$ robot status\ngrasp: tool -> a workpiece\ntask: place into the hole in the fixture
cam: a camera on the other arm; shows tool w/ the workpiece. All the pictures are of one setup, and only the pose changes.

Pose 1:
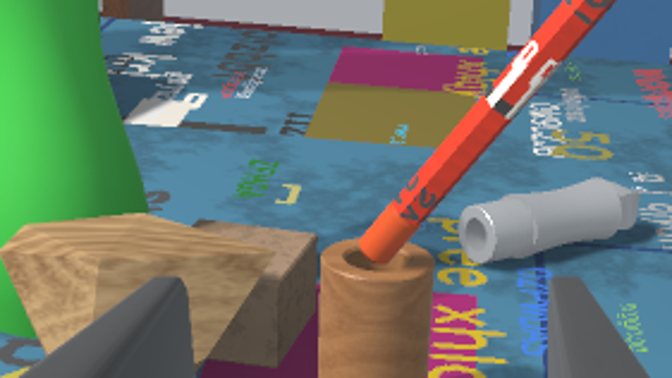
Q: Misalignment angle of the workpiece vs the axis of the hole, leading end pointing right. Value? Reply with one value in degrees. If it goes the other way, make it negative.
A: -32.6
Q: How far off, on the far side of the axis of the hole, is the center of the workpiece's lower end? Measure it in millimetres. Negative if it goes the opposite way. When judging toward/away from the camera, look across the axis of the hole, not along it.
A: -3
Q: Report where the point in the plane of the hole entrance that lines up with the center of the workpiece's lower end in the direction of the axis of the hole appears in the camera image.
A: (371, 261)

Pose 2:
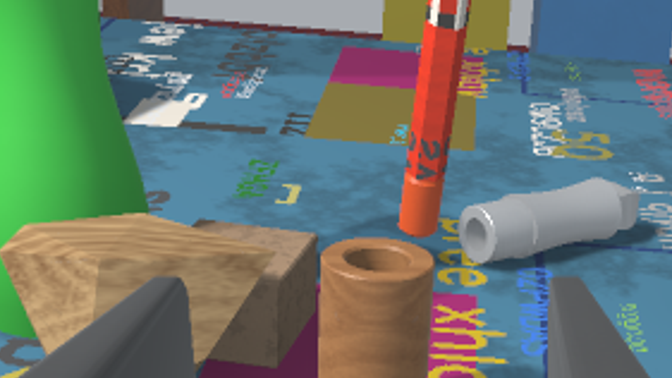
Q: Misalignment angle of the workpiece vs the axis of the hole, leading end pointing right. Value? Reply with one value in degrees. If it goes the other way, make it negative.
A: -3.8
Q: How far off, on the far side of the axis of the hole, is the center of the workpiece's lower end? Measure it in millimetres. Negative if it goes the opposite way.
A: -14
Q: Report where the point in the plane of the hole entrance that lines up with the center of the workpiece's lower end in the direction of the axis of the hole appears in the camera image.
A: (414, 284)

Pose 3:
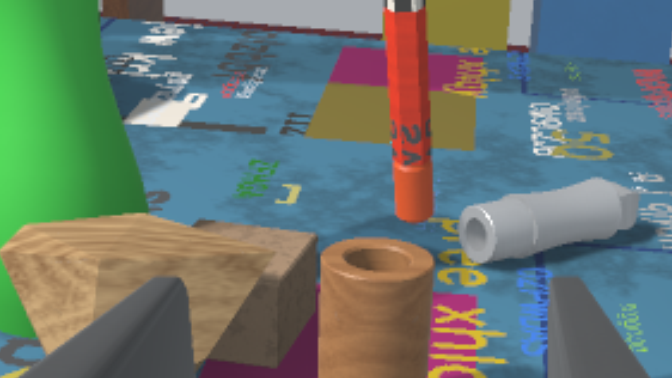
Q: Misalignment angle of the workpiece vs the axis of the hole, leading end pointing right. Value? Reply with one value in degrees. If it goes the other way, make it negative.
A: 5.7
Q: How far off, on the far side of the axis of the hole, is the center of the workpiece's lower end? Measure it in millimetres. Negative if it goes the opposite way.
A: -9
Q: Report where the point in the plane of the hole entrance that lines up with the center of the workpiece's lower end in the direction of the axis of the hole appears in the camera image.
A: (411, 275)

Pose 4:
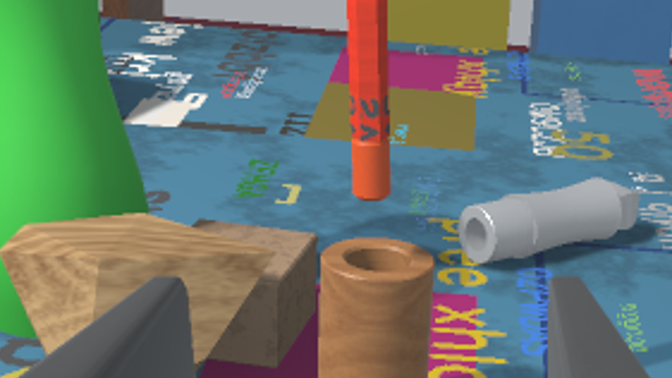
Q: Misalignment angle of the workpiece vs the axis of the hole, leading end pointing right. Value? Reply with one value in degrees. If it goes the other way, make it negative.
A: 3.9
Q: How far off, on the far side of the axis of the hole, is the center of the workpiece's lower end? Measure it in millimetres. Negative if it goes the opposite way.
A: -1
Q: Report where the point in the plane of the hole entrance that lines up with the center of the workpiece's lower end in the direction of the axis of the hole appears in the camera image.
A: (369, 259)

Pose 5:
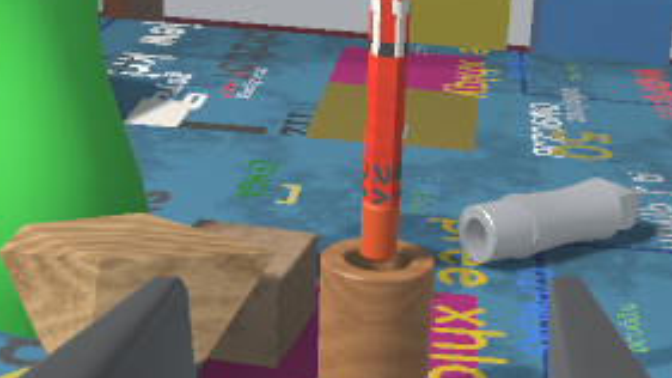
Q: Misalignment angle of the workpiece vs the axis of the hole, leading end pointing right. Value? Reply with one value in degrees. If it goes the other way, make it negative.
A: 0.0
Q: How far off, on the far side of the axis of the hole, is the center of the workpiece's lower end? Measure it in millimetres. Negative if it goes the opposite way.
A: 0
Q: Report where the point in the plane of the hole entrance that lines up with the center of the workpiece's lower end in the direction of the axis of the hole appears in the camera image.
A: (378, 257)

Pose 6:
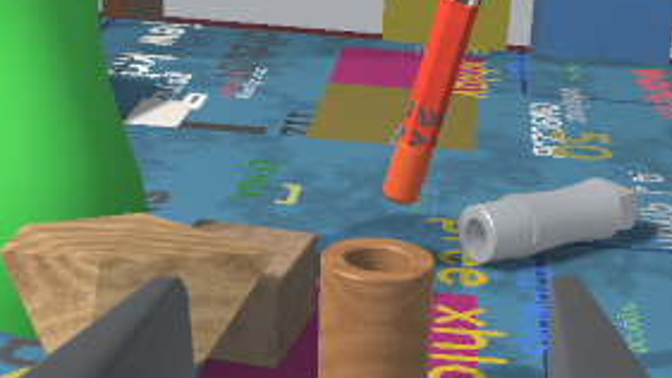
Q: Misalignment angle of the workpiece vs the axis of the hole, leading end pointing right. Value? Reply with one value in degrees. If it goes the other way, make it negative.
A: -13.4
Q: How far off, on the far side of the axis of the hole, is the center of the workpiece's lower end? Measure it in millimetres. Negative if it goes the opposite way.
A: 4
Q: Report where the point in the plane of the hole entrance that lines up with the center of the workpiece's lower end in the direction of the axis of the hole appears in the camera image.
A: (396, 252)

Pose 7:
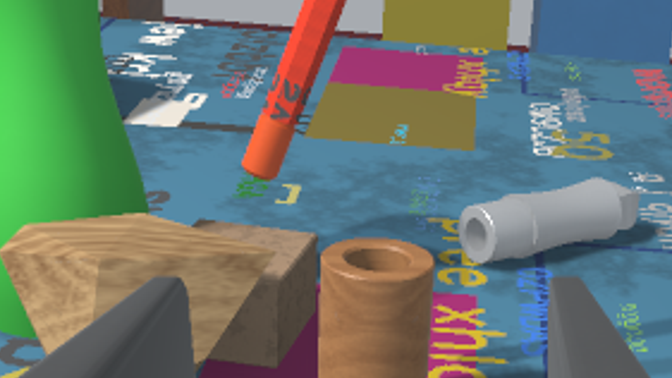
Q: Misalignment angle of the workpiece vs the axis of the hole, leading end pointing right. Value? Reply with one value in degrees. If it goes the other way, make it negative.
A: -19.8
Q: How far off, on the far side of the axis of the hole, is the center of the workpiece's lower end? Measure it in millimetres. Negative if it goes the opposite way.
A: 7
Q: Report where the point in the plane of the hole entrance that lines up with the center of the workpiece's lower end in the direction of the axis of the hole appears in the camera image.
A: (257, 241)

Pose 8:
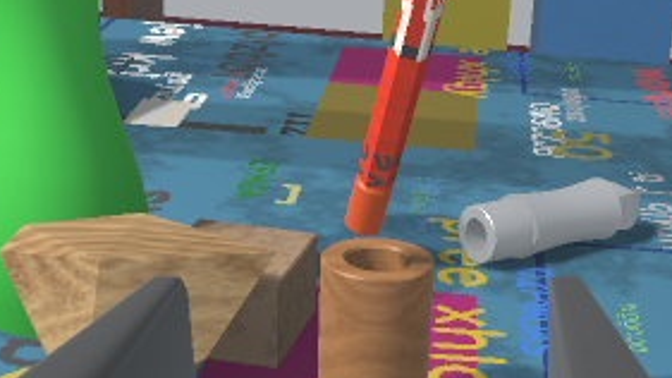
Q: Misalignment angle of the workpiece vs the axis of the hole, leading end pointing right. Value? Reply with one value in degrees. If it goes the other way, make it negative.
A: -9.9
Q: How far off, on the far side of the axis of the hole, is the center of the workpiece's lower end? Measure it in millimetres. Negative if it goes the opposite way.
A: -3
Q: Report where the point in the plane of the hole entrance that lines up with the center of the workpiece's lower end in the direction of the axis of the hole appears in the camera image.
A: (361, 261)
